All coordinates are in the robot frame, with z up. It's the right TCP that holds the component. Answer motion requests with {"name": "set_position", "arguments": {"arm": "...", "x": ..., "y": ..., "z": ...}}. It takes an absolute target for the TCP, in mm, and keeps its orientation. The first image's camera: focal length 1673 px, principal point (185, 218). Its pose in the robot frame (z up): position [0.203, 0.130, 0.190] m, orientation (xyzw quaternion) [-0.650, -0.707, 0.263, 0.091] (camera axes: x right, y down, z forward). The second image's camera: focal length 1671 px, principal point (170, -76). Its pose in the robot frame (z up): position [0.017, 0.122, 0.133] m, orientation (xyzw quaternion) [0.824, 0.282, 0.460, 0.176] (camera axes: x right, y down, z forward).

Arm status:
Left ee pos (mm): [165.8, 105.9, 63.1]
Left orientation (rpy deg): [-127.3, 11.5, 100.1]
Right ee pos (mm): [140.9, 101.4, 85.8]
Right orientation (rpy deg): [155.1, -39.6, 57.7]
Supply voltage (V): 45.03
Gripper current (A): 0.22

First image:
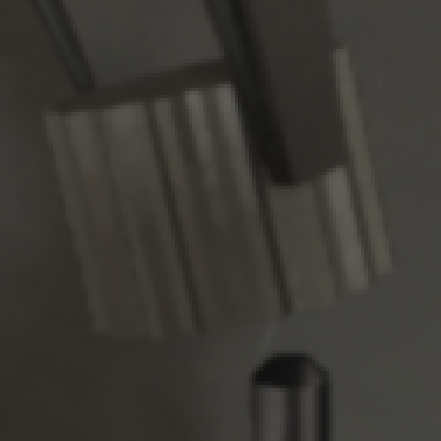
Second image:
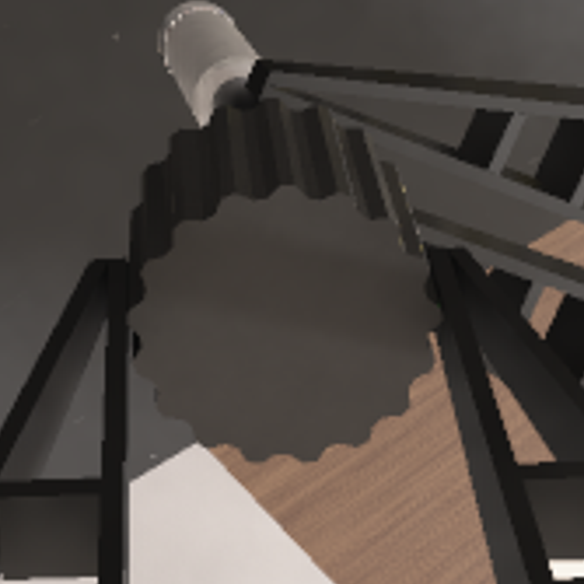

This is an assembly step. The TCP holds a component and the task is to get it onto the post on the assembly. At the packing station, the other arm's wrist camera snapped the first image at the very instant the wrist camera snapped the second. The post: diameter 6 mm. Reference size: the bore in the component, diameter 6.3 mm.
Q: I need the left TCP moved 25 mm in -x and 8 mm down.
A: {"name": "set_position", "arguments": {"arm": "left", "x": 140.8, "y": 105.9, "z": 55.1}}
